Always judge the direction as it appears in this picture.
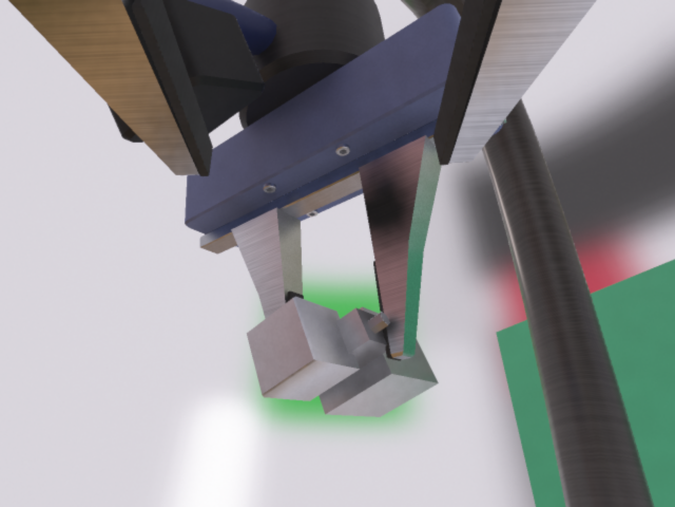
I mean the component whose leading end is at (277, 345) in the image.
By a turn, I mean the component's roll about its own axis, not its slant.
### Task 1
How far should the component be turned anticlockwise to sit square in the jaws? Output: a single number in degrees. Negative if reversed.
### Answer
-18

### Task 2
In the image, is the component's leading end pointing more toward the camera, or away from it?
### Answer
toward

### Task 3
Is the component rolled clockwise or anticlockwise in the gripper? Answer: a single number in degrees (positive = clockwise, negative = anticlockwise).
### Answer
-18
